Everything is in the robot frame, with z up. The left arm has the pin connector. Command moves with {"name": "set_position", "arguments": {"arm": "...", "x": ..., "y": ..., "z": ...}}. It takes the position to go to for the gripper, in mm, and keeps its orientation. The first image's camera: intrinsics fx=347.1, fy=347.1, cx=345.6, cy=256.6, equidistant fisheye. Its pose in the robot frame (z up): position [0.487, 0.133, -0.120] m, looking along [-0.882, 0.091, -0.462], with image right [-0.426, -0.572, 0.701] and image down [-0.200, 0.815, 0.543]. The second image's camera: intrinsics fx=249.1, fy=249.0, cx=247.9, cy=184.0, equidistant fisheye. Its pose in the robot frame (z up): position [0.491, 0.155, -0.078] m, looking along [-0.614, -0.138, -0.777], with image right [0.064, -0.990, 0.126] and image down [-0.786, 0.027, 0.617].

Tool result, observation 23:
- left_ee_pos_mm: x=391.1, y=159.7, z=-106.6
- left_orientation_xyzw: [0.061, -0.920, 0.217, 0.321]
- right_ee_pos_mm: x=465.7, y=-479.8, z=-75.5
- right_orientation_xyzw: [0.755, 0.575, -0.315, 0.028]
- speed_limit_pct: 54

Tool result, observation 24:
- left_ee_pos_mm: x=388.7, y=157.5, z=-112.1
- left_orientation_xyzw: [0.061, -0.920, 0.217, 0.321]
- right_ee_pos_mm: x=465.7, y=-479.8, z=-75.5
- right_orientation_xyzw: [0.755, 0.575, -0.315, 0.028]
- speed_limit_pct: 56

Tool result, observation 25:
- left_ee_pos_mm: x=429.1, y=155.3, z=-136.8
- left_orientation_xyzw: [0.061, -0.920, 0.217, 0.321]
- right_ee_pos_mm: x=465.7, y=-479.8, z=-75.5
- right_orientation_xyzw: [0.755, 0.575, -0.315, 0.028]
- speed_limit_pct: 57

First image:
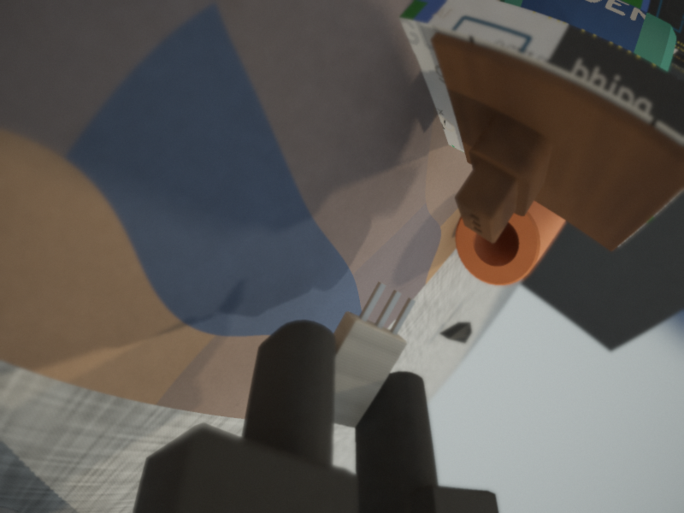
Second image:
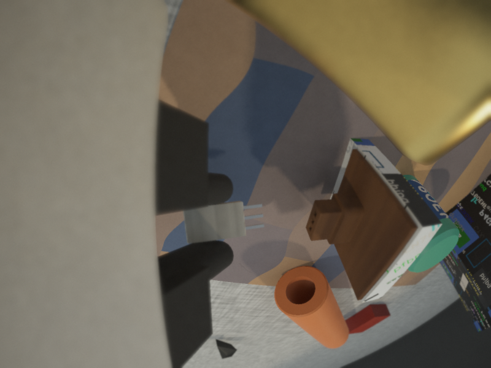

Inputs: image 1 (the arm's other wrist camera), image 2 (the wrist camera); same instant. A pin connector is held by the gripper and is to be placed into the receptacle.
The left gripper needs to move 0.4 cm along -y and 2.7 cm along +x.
{"name": "set_position", "arguments": {"arm": "left", "x": 456.1, "y": 151.3, "z": -136.8}}
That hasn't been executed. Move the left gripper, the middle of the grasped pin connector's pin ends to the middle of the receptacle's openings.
{"name": "set_position", "arguments": {"arm": "left", "x": 429.3, "y": 138.3, "z": -132.4}}
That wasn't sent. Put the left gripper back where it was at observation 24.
{"name": "set_position", "arguments": {"arm": "left", "x": 388.7, "y": 157.5, "z": -112.1}}
